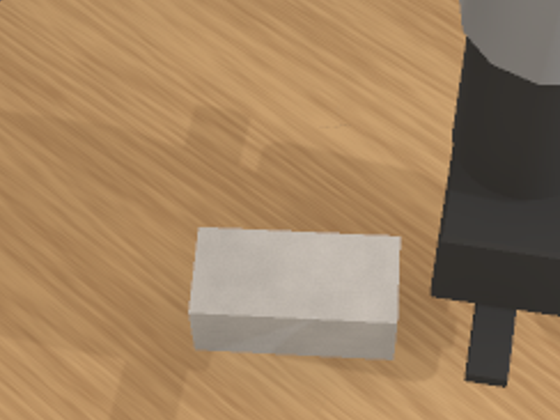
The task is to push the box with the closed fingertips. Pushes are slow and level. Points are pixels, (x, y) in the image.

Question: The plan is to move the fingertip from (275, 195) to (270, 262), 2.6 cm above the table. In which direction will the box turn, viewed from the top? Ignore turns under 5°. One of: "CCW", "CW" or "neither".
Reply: CCW
